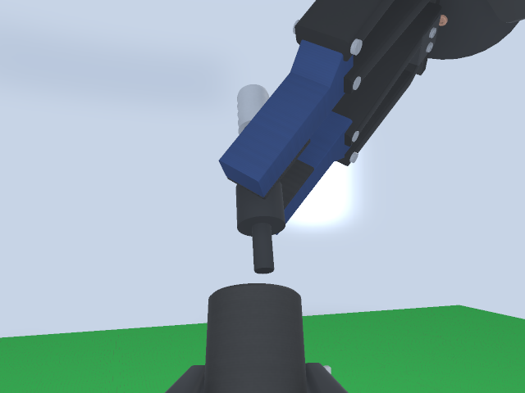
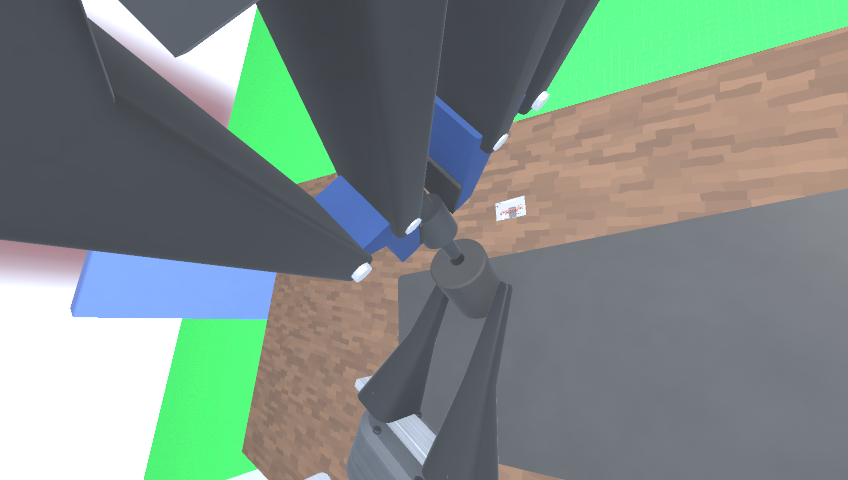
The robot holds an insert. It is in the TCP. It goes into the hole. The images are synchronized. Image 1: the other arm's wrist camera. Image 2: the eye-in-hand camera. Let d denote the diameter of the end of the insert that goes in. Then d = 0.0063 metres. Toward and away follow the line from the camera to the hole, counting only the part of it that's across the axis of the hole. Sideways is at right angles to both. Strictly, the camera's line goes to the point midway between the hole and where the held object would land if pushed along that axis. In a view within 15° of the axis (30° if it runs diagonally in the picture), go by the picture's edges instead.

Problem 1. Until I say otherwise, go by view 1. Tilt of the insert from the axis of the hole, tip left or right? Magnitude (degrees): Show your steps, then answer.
Tip at x=264, y=270
50 mm back along its center line: x=255, y=140
If it were straight, that would be at x=261, y=141
The difference has a component of 5.9 px left
At about 2.72 px/mm, that's 5.9 / 2.72 = 2.2 mm
Its back end leans asin(2.2 / 50) = 3° that way, so its tip points right
Answer: Right, 3°
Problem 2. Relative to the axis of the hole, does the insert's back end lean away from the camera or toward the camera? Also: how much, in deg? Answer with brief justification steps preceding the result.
Tip at x=264, y=270
50 mm back along its center line: x=255, y=140
If it were straight, that would be at x=261, y=141
The difference has a component of 1.1 px toward the camera
At about 1.68 px/mm, that's 1.1 / 1.68 = 0.7 mm
Its back end leans asin(0.7 / 50) = 1° that way, so its tip points away from the camera
Answer: Toward, 1°
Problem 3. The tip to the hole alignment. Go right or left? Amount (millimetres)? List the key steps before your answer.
Tip at x=264, y=270, hole at x=253, y=298
Gap along the axis ≈ 8.1 mm
Pushed straight in, it lands at x=264, y=296
Its miss has a component of 11.3 px right
Scale that way ≈ 3.33 px/mm
Offset = 11.3 / 3.33 = 3.4 mm
Answer: Left, 3.4 mm
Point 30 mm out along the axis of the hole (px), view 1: x=252, y=210
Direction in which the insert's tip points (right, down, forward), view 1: [0.06, 0.87, -0.48]
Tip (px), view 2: x=454, y=254
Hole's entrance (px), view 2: x=457, y=259
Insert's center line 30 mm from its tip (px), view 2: x=422, y=208
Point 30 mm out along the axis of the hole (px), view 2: x=430, y=217
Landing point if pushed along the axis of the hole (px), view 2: x=461, y=263
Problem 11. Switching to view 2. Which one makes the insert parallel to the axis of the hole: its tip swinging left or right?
Left
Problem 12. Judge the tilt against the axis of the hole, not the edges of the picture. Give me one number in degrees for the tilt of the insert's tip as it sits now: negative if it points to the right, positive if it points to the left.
-2°
